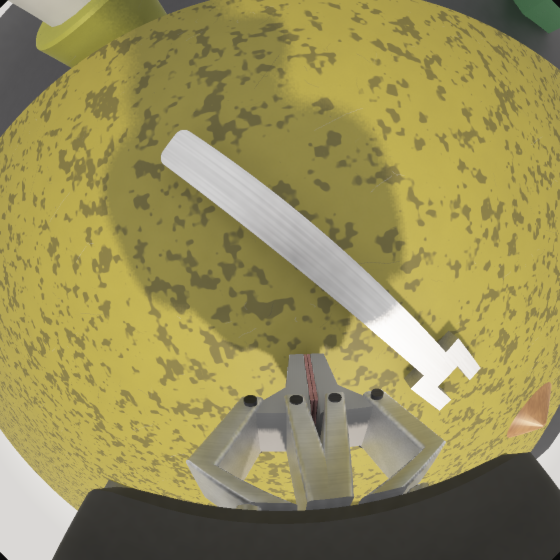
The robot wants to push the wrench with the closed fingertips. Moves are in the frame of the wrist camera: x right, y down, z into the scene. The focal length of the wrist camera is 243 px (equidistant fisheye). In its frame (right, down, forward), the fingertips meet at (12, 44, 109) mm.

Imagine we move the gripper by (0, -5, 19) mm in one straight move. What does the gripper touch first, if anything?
The table

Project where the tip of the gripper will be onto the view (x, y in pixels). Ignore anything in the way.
(302, 352)

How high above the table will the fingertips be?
-15 mm
